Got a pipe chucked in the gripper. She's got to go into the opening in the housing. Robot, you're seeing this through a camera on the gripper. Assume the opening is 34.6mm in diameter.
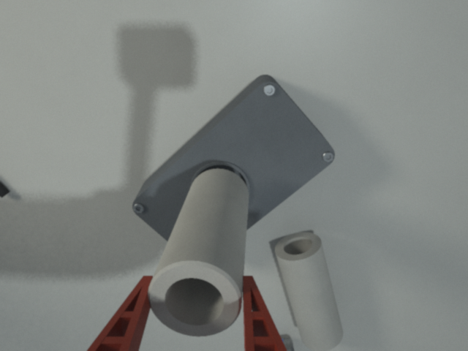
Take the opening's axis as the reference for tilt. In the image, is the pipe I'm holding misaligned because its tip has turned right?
Yes
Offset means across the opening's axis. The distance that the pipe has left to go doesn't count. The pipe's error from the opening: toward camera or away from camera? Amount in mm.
Toward camera, 6.0 mm.
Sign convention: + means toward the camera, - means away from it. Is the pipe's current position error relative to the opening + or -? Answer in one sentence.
The error is +.
